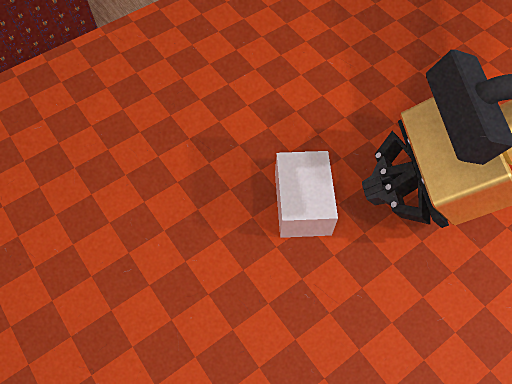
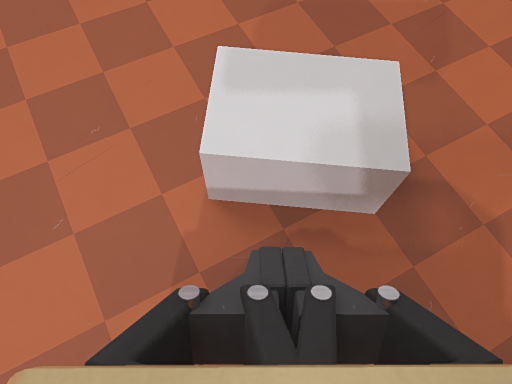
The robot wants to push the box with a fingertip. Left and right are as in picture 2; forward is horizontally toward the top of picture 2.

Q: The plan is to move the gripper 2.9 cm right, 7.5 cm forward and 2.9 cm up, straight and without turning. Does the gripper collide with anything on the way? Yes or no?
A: Yes
